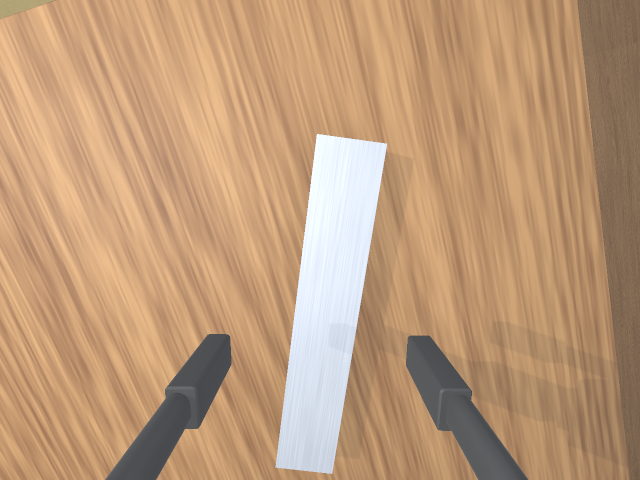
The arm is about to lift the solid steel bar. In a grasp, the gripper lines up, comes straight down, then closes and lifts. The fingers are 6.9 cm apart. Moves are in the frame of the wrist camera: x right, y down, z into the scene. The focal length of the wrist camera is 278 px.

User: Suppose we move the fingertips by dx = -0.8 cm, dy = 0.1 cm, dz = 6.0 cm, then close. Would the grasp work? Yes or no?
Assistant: Yes

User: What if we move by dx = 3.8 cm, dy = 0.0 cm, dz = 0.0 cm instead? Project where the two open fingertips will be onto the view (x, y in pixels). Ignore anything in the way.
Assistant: (327, 350) and (502, 351)

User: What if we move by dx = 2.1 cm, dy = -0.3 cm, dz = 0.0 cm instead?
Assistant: (283, 342) and (458, 343)

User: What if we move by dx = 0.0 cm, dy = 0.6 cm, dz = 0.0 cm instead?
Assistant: (231, 366) and (406, 367)
